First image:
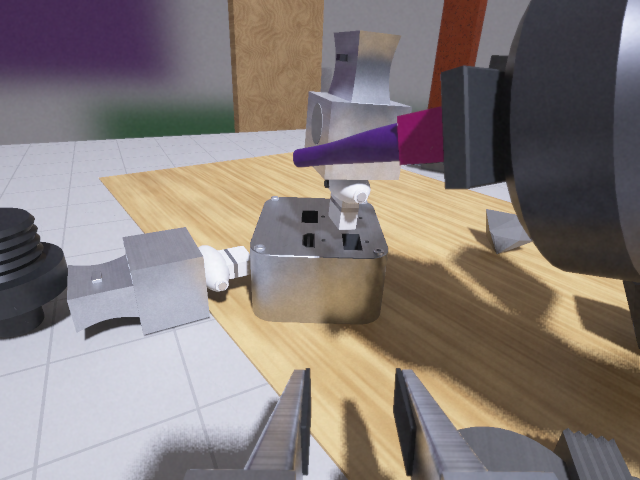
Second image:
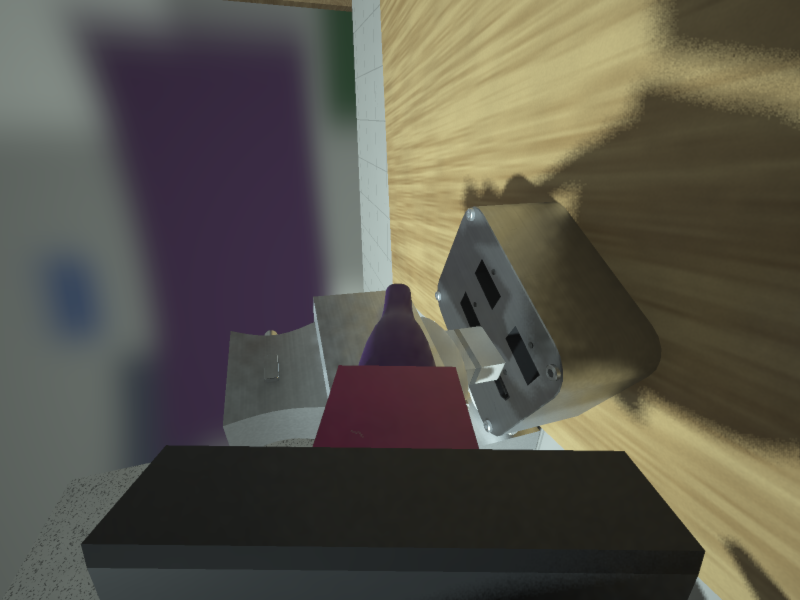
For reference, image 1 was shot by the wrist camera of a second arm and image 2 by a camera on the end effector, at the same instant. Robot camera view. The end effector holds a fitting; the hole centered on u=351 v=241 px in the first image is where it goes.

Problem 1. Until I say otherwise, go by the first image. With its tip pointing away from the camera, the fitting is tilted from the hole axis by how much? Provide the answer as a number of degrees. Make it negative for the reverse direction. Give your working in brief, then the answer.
If it were straight, the fitting would be seen about 67° from end-on
It's seen about 67° from end-on
Its back end leans 67 - 67 = 0°
Answer: 0
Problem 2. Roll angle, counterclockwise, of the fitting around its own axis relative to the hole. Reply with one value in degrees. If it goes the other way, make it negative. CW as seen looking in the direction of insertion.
15
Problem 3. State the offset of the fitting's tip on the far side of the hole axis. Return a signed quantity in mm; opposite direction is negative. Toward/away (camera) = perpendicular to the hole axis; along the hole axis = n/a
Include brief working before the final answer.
The first image: tip at (341,222), hole at (351,241)
The second image: tip at (489,351), hole at (521,355)
Let g be the gap along the axis, d the offset away from the first image's camera, and s the offset to the right in the first image
s ≈ -5.6 mm
In the first image it looks 8.5 mm out along the axis: 0.9 g + 0.43 d + 0.01 s = 8.5
In the second image it looks -3.1 mm across the axis (down is positive): -0.97 d - 0.26 s = -3.1
Solving: g = 7.3 mm, d = 4.7 mm
Answer: 4.7
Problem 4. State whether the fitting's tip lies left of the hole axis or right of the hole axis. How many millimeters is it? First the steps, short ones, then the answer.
Tip at (341,222), hole at (351,241)
Gap along the axis ≈ 7.2 mm
Pushed straight in, it lands at (340,236)
Its miss has a component of 11.7 px left
Scale that way ≈ 2.1 px/mm
Offset = 11.7 / 2.1 = 5.6 mm
Answer: left, 5.6 mm
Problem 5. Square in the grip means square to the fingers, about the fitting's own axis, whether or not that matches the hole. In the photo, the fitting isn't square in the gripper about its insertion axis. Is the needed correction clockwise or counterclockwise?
Counterclockwise
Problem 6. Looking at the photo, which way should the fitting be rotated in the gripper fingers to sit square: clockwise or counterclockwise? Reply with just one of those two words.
counterclockwise
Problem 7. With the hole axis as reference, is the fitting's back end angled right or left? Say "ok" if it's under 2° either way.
right
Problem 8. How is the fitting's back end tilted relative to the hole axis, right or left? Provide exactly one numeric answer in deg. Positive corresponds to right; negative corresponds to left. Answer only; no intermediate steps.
3
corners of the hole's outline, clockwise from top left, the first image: (341,233), (359,234), (362,250), (343,249)
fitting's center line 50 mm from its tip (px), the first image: (355,113)
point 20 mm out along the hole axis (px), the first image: (355,201)
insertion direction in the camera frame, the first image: [-0.04, 0.90, 0.43]
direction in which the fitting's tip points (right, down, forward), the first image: [-0.09, 0.90, 0.43]
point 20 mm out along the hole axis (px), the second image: (465,366)
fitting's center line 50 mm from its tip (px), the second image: (342,374)
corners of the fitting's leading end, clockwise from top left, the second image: (482,327), (505,362), (498,377), (476,342)
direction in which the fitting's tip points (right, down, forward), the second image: [0.95, -0.09, 0.30]
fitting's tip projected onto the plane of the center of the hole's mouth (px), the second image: (508,348)
